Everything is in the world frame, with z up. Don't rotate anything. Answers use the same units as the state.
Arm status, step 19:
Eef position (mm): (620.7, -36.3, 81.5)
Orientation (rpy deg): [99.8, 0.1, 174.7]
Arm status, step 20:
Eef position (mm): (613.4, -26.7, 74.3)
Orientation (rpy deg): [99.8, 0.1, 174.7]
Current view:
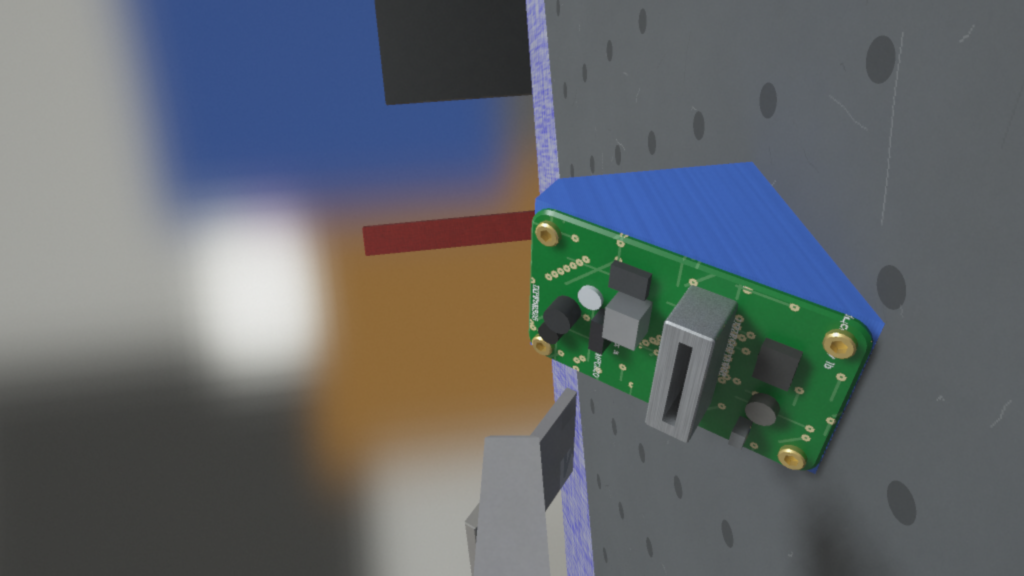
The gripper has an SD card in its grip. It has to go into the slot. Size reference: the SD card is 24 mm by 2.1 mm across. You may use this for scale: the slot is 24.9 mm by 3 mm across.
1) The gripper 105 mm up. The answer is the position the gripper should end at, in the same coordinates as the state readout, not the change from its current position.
(613.4, -26.7, 179.3)
